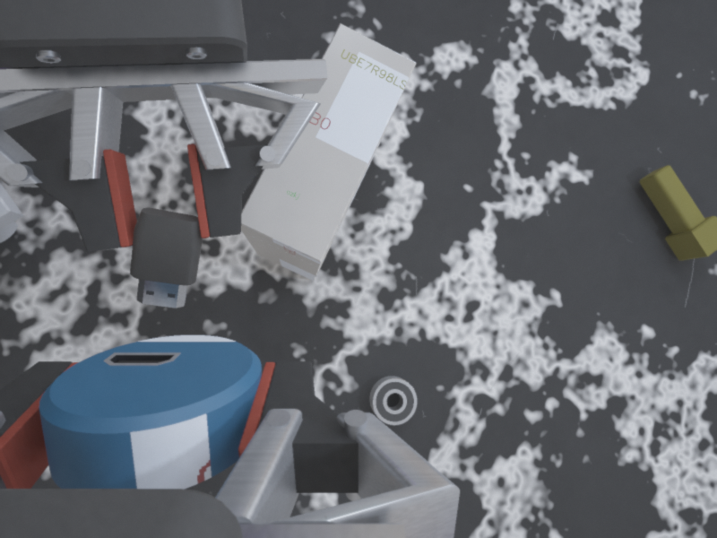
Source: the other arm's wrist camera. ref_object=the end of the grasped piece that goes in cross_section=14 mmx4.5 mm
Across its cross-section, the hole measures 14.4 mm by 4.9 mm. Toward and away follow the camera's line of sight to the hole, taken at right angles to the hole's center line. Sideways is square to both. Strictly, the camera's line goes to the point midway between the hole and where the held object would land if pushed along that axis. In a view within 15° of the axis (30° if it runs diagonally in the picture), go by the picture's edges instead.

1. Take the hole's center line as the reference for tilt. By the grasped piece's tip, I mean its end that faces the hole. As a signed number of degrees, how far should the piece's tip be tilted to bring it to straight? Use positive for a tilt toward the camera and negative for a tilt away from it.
+12.5°
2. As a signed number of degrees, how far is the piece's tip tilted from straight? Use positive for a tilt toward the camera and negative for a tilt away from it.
-12.5°
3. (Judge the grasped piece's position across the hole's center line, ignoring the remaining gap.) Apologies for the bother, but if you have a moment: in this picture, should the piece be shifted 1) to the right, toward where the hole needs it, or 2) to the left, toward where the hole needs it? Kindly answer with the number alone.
2
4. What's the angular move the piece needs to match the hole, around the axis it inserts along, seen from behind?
14.0 degrees clockwise
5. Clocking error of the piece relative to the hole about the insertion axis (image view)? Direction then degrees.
CCW 14.0 deg
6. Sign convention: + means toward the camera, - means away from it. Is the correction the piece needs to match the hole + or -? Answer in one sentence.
The correction is +.
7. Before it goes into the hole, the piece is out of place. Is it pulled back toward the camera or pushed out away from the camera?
Pushed out
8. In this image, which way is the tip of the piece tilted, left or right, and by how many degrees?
Left, 10.1 degrees
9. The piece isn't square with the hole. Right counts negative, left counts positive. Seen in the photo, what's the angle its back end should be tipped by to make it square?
10.1°
